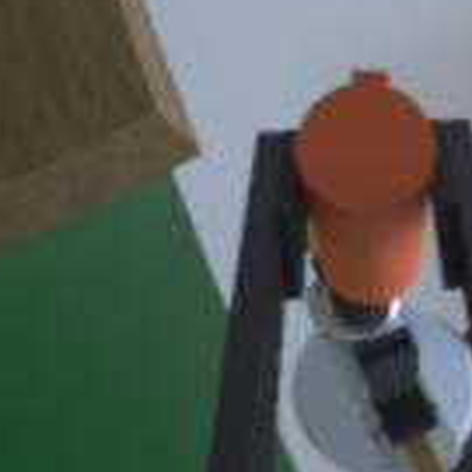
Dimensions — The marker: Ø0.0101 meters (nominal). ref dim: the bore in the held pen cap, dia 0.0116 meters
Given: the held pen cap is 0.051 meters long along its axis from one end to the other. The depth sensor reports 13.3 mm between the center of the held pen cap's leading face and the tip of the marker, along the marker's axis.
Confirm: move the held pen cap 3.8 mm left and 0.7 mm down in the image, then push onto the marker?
Yes. It's already straight, so go ahead.
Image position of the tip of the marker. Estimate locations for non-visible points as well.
(351, 277)
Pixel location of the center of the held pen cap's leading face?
(371, 257)
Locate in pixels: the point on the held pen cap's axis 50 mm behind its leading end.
(365, 149)
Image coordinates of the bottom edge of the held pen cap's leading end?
(370, 305)
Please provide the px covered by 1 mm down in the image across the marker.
5.7
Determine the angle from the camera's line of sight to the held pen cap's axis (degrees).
14°
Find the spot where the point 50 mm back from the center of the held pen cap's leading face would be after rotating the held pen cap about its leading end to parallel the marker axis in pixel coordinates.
(355, 162)
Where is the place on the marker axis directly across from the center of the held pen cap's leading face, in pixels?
(346, 261)
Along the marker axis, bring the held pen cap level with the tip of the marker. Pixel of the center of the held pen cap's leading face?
(374, 273)
